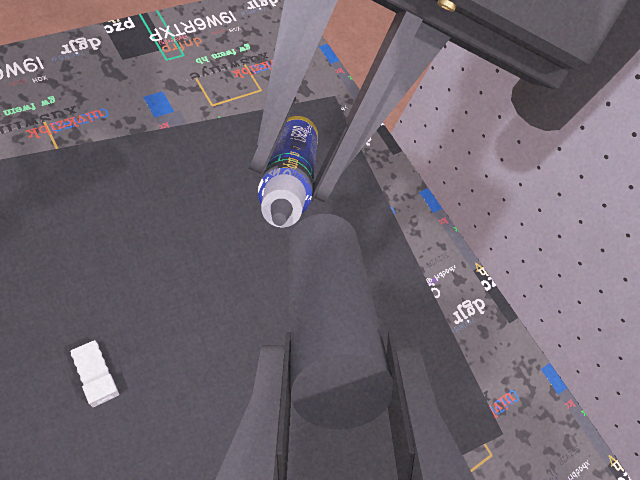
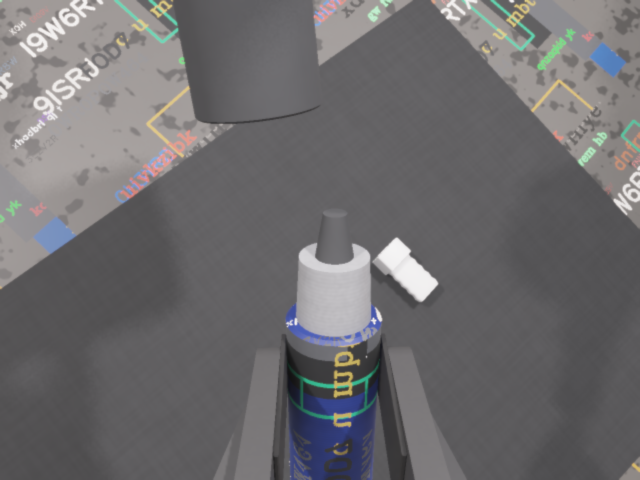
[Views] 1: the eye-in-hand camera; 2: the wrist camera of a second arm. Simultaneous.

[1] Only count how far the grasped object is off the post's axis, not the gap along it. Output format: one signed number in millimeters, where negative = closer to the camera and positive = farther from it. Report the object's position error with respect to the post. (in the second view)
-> -5.9
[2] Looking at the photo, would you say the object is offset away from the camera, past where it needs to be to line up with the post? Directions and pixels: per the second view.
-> No
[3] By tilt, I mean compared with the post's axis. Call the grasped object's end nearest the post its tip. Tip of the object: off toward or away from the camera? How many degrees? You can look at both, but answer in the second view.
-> Toward, 2°
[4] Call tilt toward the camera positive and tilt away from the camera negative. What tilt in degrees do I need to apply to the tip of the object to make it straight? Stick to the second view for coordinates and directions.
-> -2°
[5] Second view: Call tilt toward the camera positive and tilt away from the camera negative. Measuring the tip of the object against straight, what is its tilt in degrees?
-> +2°
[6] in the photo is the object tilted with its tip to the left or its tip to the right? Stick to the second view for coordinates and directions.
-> right
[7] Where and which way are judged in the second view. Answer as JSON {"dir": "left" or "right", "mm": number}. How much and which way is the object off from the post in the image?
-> {"dir": "left", "mm": 10.6}
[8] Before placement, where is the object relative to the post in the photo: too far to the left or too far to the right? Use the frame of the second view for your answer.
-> It's too far to the left.
